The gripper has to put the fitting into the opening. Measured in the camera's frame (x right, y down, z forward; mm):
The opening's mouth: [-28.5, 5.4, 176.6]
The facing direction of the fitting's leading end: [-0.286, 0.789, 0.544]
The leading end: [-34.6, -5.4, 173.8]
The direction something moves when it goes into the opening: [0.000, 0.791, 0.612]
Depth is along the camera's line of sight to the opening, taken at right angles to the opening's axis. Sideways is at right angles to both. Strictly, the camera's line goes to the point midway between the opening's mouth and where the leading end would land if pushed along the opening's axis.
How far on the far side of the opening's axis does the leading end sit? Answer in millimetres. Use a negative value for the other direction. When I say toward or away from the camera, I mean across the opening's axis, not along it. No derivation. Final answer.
5.6

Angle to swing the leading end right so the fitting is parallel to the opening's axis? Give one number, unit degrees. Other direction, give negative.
17

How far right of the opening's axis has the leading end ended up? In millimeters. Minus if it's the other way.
-4.9
